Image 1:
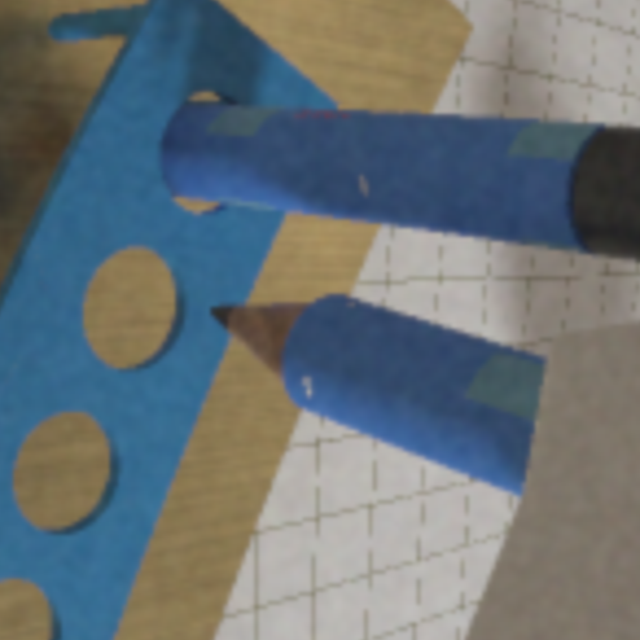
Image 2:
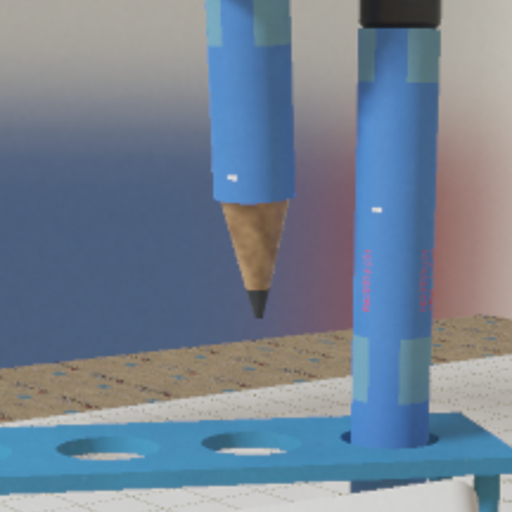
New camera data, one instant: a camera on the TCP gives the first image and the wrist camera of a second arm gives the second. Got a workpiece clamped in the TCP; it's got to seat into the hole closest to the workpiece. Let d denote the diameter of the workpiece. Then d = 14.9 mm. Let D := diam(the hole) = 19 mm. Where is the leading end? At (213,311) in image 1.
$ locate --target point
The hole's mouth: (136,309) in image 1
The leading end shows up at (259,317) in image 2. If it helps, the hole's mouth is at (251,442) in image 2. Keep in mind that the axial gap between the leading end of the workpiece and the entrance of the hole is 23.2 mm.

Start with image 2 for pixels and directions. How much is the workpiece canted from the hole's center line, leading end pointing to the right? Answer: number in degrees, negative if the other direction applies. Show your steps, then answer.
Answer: Leading end at (259,317)
50 mm back along its center line: (249,41)
If it were straight, that would be at (260,40)
The difference has a component of 10.8 px to the left
At about 5.65 px/mm, that's 10.8 / 5.65 = 1.9 mm
Its rear end leans asin(1.9 / 50) = 2° that way, so its leading end points to the right
Answer: 2
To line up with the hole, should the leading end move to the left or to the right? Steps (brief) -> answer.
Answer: Leading end at (259,317), hole at (251,442)
Gap along the axis ≈ 23.2 mm
Pushed straight in, it lands at (258,438)
Its miss has a component of 7.2 px to the right
Scale that way ≈ 5.3 px/mm
Offset = 7.2 / 5.3 = 1.4 mm
Answer: left
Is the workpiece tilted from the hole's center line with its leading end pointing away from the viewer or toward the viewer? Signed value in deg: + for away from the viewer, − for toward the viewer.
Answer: 5
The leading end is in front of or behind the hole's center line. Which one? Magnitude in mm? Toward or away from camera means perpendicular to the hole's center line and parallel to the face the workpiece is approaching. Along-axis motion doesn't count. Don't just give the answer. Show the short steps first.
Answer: Image 2: leading end at (259,317), hole at (251,442)
Image 1: leading end at (213,311), hole at (136,309)
Let g be the gap along the axis, d the offset away from image 2's camera, and s the offset to the right in image 2
s ≈ 1.4 mm
In image 2 it looks 23.4 mm out along the axis: 0.98 g + 0.22 d = 23.4
In image 1 it looks 10.4 mm out along the axis: 0.55 g - 0.78 d + 0.31 s = 10.4
Solving: g = 23.1 mm, d = 3.5 mm
Answer: behind, 3.5 mm
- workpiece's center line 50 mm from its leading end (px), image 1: (503,416)
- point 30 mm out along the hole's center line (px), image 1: (254,341)
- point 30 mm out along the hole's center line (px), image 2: (251,283)
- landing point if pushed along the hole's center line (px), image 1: (126,289)
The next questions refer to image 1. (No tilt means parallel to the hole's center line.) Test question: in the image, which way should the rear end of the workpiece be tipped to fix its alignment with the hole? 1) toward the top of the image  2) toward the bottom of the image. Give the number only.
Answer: 1
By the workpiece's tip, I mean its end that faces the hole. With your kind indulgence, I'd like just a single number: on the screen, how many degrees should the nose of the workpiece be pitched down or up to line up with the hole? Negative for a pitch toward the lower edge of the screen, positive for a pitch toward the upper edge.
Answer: -4°
